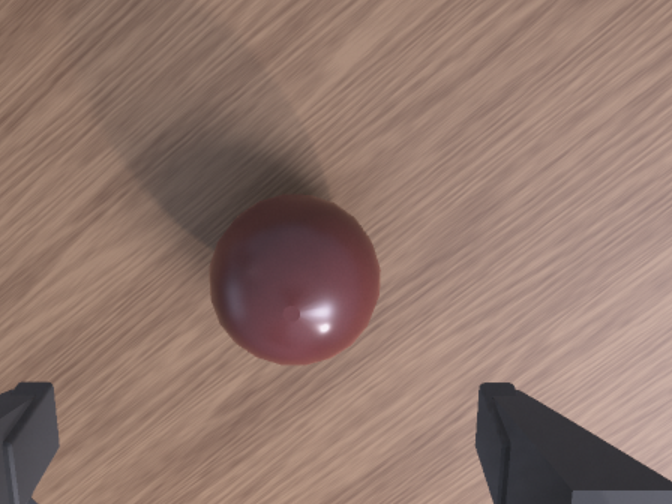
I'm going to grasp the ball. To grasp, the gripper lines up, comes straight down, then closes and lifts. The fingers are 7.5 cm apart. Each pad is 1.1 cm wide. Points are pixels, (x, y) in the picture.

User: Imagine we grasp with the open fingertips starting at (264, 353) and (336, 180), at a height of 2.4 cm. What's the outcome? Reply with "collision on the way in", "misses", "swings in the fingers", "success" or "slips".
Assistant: success
